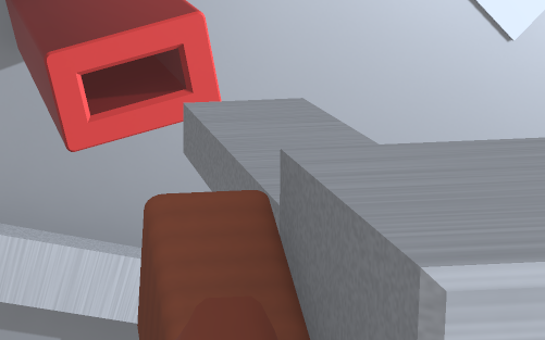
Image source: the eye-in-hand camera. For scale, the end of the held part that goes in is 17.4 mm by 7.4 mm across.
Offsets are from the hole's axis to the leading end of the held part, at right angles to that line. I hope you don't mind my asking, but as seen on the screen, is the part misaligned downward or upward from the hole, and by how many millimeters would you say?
Upward, 2.4 mm
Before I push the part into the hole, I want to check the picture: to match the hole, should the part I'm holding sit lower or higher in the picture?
lower
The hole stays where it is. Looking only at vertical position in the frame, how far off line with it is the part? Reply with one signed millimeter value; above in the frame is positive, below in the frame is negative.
+2.4 mm
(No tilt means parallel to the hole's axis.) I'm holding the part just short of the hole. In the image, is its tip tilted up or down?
Down
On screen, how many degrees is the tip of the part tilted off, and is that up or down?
7°, down
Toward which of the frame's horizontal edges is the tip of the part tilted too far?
Toward the bottom edge
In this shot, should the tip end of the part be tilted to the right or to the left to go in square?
It should be tilted to the left.
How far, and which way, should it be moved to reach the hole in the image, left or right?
8.6 mm left
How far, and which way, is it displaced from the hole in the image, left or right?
8.6 mm right
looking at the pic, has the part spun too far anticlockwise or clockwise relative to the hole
clockwise
